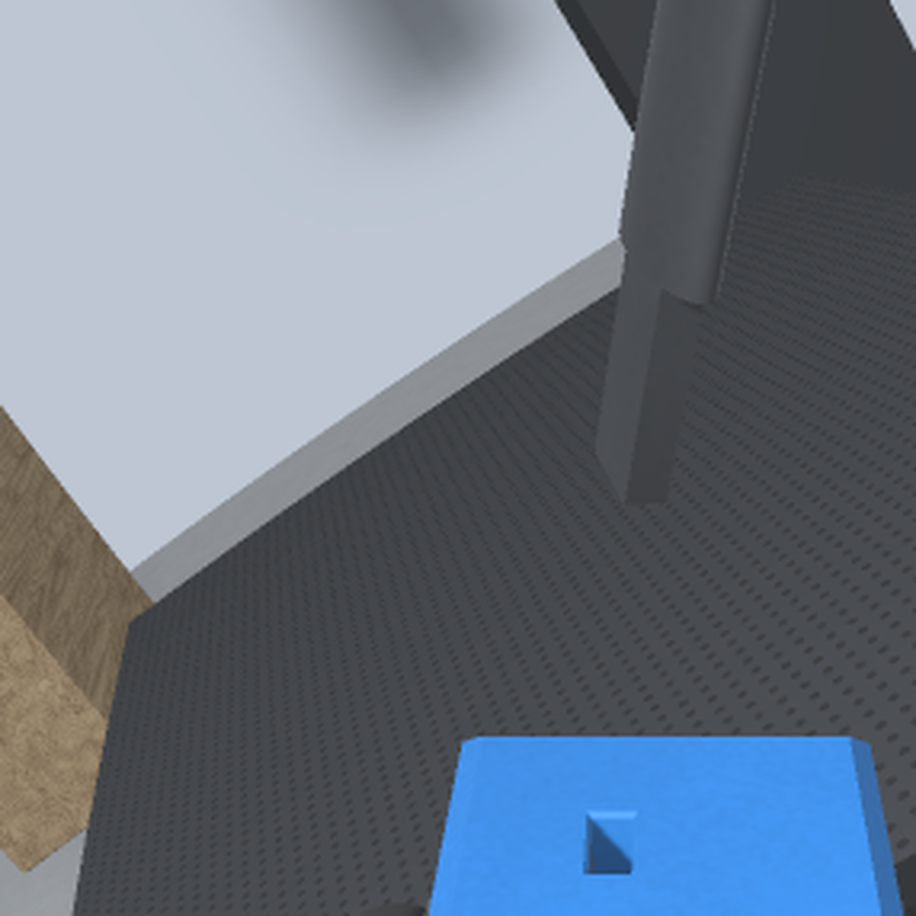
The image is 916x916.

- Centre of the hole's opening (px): [611, 842]
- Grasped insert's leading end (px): [629, 477]
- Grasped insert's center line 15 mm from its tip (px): [674, 214]
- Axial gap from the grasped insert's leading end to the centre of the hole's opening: 2.42 cm
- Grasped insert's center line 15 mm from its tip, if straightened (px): [627, 199]
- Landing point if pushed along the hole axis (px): [633, 841]
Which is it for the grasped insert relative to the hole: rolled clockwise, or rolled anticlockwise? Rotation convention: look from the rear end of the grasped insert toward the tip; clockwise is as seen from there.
Anticlockwise
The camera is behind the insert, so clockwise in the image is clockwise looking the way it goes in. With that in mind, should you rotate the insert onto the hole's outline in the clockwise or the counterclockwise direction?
Rotate it in the clockwise direction.
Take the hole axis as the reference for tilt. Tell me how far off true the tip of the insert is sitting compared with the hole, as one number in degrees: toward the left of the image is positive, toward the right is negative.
8°
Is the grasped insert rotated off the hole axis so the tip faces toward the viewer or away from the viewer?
Away
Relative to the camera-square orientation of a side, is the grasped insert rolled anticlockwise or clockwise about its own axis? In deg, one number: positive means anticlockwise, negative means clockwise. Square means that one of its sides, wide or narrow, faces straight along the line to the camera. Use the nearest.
23
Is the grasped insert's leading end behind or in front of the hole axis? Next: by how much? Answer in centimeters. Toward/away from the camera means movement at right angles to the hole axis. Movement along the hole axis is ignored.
0.01 cm behind
